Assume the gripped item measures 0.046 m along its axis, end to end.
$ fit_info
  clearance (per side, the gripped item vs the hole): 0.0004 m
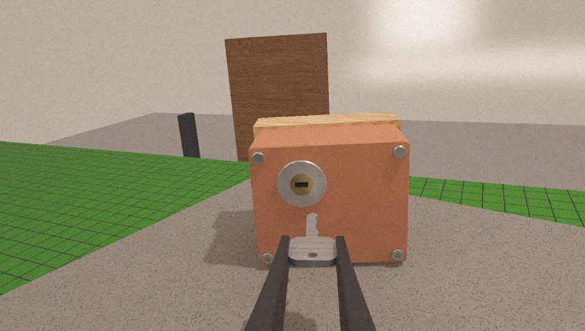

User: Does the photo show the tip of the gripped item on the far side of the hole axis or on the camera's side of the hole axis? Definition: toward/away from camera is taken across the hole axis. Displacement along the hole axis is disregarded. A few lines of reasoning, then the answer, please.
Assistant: Tip at [313, 214], hole at [301, 184]
Gap along the axis ≈ 11.5 mm
Pushed straight in, it lands at [313, 205]
Its miss has a component of 20.1 px away from the camera
Scale that way ≈ 1.76 px/mm
Offset = 20.1 / 1.76 = 11.4 mm
Answer: far side

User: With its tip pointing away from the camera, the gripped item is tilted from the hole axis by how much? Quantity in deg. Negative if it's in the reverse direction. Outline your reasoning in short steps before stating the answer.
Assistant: If it were straight, the gripped item would be seen about 26° from end-on
It's seen about 24° from end-on
Its back end leans 26 - 24 = 2° towards the camera, so its tip points away from the camera
Answer: 2

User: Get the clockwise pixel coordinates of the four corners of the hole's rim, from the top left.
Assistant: [294, 182], [308, 181], [308, 187], [295, 187]

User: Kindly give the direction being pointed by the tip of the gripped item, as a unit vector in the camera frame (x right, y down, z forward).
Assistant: [0.06, -0.30, 0.95]

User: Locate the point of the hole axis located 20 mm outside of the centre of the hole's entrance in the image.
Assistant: [300, 200]
